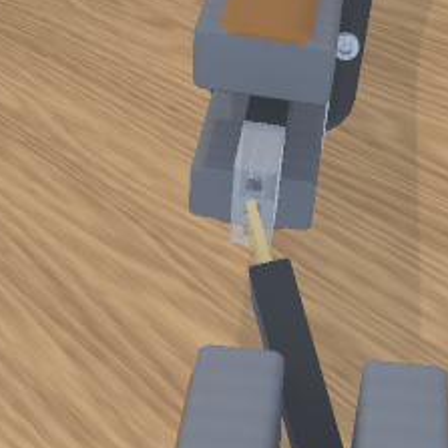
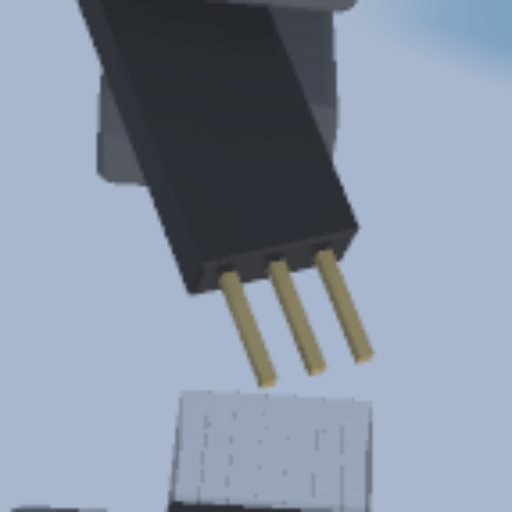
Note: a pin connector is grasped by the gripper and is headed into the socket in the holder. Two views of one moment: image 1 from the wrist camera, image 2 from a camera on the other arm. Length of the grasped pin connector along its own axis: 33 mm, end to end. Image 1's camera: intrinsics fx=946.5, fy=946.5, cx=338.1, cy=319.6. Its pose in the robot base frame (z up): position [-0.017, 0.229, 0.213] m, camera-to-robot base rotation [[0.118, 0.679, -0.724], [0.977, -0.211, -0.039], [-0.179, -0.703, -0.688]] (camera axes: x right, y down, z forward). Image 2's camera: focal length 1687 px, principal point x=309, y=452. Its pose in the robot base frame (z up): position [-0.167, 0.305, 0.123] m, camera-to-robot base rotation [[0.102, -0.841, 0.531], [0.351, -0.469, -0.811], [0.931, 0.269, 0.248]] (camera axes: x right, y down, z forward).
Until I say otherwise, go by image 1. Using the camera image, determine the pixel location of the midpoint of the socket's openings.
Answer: x=252, y=209

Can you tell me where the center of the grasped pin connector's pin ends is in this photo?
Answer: x=251, y=215

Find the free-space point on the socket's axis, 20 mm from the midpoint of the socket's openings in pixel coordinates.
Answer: x=229, y=330

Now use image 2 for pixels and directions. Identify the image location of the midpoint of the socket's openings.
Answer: x=275, y=418

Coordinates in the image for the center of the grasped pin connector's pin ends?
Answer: x=317, y=371

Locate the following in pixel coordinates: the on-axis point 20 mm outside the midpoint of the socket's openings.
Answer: x=287, y=214

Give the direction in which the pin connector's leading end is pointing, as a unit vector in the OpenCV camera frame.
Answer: [0.35, 0.90, -0.27]

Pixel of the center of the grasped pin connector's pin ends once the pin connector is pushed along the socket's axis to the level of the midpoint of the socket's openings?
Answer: x=315, y=418

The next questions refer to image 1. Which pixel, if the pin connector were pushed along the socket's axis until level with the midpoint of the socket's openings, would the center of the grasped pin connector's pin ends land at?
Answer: x=255, y=192

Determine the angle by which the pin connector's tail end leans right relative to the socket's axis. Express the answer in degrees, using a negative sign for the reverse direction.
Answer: 24

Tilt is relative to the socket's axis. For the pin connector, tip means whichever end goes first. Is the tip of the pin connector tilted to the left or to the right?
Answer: The tip is tilted to the left.

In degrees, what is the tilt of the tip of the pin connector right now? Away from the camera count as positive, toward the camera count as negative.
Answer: -24°

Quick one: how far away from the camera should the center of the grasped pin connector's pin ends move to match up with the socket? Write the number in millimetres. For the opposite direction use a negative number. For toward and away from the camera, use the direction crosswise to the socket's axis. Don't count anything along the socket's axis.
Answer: 3

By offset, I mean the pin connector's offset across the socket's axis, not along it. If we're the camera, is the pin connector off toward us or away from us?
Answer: toward us

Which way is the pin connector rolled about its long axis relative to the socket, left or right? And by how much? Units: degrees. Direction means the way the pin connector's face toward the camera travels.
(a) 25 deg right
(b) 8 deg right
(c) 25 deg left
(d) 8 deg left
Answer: d

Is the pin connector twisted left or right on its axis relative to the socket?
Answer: left

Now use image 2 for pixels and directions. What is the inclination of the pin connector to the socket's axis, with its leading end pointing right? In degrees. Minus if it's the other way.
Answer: 23

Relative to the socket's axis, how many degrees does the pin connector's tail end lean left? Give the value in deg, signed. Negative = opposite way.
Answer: 23

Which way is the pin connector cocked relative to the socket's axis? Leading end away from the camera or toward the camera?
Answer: away

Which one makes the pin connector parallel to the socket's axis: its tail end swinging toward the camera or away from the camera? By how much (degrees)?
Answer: away, 25 deg
